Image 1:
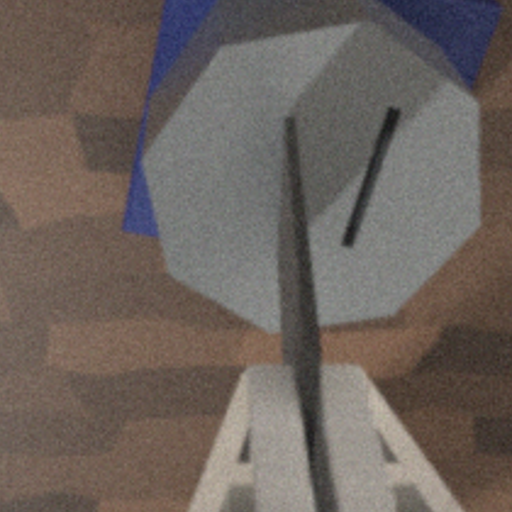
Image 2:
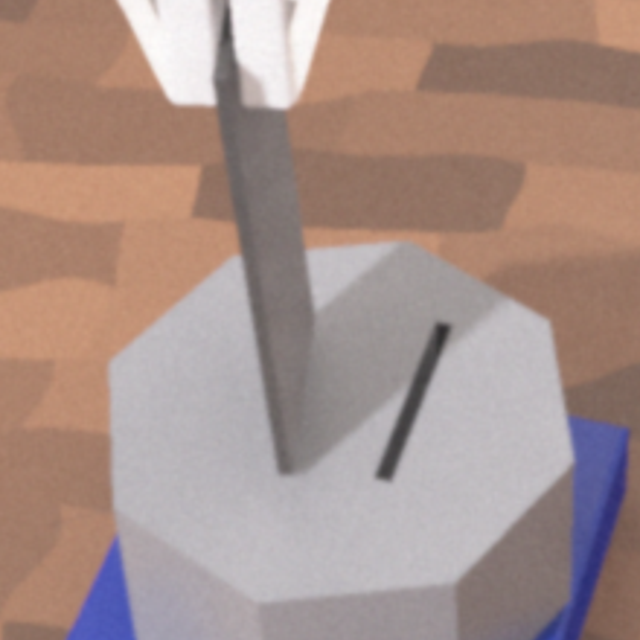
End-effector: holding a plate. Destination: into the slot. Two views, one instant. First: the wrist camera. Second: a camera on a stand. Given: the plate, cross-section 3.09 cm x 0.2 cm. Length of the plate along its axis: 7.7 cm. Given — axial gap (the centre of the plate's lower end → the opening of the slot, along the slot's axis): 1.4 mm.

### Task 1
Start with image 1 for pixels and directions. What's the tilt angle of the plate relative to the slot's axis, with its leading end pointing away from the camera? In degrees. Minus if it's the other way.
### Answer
1
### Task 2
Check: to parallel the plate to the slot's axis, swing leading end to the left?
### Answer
Yes
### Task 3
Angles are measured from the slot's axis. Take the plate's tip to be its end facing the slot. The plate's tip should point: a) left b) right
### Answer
a
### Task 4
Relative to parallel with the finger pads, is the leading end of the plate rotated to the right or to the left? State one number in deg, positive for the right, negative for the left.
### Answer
3
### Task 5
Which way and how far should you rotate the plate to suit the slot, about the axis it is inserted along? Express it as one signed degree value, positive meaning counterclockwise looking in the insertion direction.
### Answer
-12°
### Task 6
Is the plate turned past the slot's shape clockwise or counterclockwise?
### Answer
counterclockwise
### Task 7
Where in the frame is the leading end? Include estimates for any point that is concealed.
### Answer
(285, 189)
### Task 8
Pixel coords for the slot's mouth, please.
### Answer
(369, 180)
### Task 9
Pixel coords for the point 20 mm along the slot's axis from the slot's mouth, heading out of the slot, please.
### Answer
(387, 228)
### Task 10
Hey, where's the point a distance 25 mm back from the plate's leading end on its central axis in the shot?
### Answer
(290, 250)
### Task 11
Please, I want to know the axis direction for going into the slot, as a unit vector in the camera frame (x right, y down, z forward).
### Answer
[0.00, -0.54, 0.84]
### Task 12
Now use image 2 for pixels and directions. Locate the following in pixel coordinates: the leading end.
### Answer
(297, 394)
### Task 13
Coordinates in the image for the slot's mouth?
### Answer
(414, 399)
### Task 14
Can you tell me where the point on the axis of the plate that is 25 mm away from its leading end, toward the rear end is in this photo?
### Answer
(279, 278)
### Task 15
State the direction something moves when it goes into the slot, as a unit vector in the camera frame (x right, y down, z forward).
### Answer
[-0.02, 0.68, 0.73]
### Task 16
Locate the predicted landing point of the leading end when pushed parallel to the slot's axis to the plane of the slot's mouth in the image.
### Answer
(297, 400)
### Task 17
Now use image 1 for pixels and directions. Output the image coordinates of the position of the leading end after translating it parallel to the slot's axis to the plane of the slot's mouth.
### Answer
(284, 186)
